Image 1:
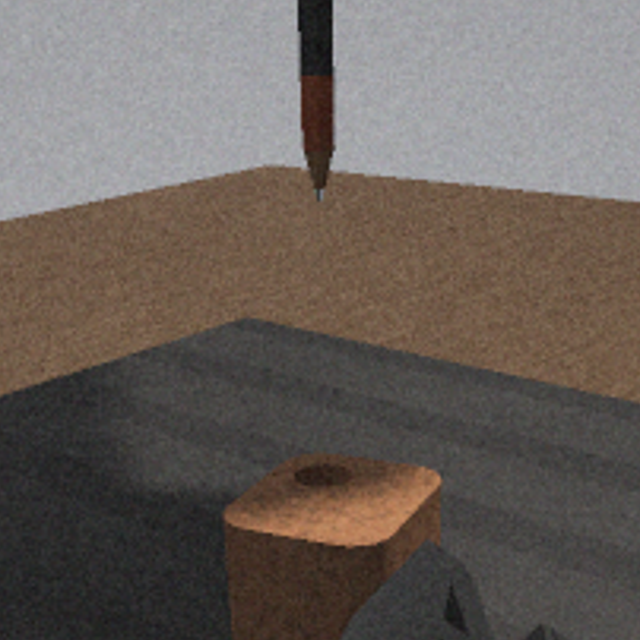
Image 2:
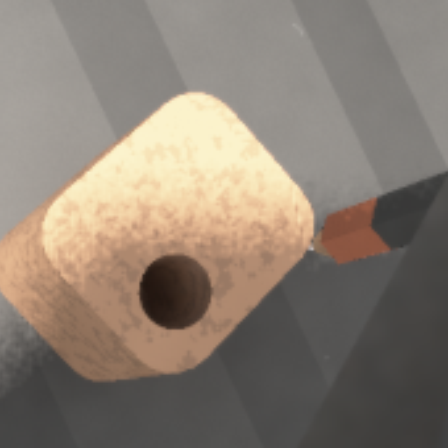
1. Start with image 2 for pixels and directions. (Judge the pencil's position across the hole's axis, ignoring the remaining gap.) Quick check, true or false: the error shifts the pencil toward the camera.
True
